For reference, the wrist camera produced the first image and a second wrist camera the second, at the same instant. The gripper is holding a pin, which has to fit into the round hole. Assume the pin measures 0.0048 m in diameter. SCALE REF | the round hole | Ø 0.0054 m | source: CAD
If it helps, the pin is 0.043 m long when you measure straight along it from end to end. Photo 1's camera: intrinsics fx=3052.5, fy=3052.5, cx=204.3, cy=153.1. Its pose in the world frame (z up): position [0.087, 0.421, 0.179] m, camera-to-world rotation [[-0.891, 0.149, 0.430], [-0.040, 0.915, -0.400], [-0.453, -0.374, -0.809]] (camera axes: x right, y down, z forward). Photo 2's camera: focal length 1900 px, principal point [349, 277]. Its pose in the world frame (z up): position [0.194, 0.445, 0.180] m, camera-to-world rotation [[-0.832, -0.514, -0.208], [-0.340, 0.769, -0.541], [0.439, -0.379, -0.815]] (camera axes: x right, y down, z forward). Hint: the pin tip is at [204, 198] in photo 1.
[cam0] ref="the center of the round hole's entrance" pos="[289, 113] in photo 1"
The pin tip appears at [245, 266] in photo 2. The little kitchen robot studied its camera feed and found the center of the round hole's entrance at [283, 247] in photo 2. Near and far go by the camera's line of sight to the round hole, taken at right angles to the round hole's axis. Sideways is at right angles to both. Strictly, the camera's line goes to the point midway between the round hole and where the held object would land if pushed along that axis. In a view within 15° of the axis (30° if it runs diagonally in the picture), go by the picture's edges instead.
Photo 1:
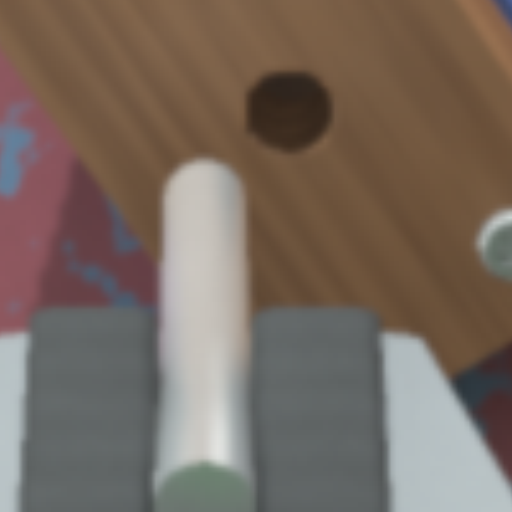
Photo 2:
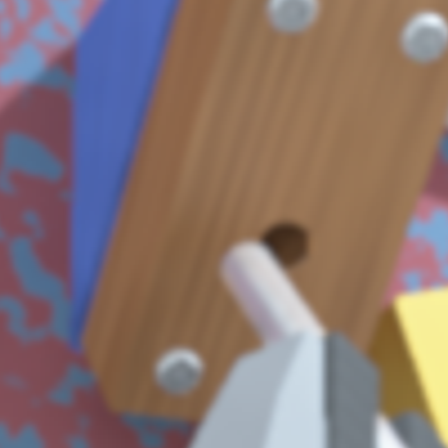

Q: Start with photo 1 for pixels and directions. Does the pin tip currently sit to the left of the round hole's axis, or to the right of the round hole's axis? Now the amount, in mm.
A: 5 mm left
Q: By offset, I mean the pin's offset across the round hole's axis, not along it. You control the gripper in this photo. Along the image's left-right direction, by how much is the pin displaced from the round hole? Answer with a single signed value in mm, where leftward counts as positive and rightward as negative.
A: +5 mm
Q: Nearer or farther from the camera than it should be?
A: farther
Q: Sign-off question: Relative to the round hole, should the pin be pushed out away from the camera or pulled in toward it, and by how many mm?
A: In toward the camera, 4 mm
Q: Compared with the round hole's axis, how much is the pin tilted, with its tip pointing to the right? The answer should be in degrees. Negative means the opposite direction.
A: -3
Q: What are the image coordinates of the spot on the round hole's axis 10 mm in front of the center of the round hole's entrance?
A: [285, 167]
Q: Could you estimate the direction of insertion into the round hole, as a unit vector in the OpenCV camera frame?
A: [0.05, -0.33, 0.94]
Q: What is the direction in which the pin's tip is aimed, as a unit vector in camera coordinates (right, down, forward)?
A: [0.00, -0.33, 0.95]
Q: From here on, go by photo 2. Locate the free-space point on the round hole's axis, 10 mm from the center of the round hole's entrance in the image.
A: [314, 292]
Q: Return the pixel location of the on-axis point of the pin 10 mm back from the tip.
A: [279, 317]
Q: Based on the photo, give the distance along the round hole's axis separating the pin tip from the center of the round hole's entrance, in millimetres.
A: 6
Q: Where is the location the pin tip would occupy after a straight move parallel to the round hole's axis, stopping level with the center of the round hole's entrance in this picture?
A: [227, 238]
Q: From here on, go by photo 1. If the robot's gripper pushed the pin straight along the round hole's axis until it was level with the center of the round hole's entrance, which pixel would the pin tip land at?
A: [209, 163]
